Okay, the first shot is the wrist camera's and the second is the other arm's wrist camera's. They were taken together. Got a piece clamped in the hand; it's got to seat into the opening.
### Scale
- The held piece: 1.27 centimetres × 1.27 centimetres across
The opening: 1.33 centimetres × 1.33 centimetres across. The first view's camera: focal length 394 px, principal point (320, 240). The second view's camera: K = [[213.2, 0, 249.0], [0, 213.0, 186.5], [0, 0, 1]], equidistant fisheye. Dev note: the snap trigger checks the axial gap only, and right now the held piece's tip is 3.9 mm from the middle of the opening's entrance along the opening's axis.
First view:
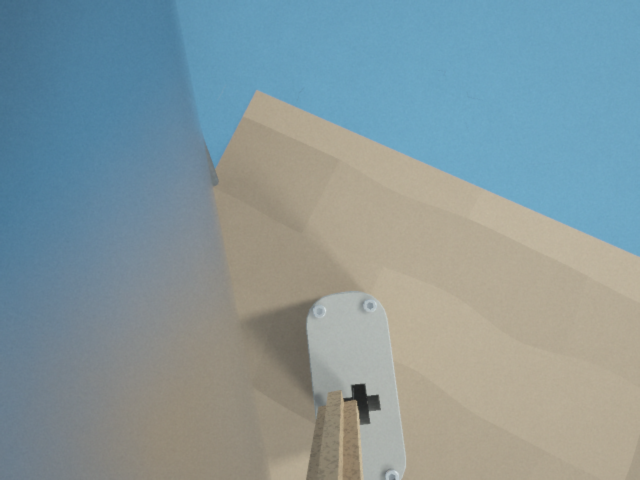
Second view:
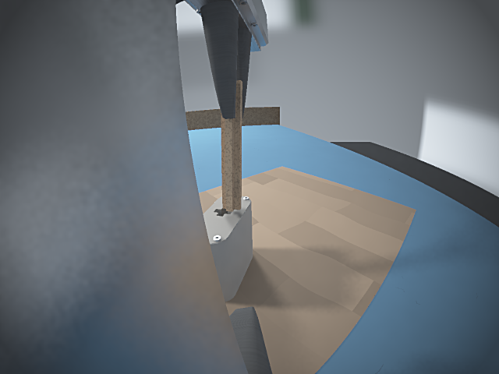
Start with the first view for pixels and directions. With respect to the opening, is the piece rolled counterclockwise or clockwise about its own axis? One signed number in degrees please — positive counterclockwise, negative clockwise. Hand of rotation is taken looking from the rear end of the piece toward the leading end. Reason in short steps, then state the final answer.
Across its leading end, its midline runs from (319, 413) to (357, 406)
Matched to the opening, that would run from (319, 411) to (357, 408)
So it's rolled about 5° counterclockwise
Final answer: 5
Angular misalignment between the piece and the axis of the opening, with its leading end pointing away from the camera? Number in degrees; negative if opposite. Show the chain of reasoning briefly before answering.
If it were straight, the piece would be seen about 16° from end-on
It's seen about 23° from end-on
Its rear end leans 23 - 16 = 7° away from the camera, so its leading end points toward the camera
Final answer: -7
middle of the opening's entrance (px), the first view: (360, 404)
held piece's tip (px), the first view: (338, 410)
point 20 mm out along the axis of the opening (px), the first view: (362, 424)
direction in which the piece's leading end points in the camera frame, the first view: [0.07, 0.01, 1.00]
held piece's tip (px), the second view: (232, 208)
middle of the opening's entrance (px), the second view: (222, 211)
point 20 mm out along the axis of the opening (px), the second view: (220, 186)
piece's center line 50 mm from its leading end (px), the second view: (231, 136)
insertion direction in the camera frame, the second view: [0.03, 0.92, 0.39]
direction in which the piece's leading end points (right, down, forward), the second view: [-0.01, 0.96, 0.29]
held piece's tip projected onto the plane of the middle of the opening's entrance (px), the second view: (232, 212)
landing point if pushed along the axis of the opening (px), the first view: (338, 406)
